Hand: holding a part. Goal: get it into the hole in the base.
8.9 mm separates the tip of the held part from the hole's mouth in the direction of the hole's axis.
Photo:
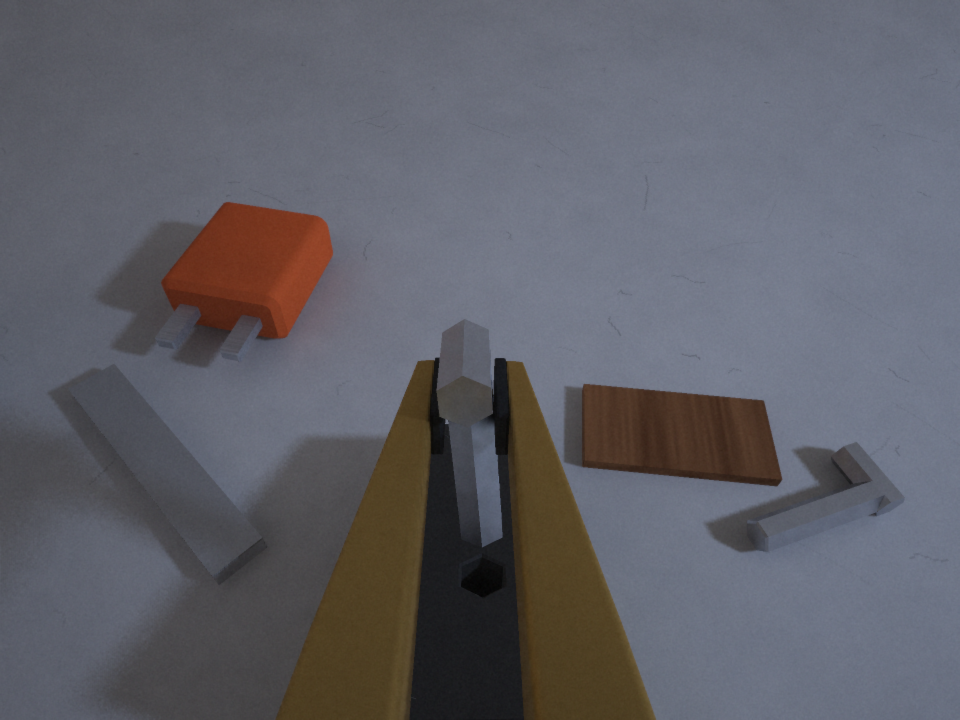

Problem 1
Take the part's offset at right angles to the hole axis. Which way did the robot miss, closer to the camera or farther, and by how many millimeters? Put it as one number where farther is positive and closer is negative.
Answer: +3.5 mm
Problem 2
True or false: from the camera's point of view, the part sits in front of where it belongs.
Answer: False
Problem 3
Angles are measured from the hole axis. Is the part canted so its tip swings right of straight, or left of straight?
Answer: Right
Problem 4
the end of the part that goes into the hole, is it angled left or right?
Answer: right
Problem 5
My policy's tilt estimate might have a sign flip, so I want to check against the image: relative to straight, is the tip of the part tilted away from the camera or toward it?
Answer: The tip is tilted toward the camera.
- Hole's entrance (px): (482, 575)
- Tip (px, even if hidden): (482, 531)
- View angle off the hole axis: 38 degrees
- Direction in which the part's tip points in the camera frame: [0.07, 0.87, 0.50]
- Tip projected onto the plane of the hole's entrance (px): (481, 561)
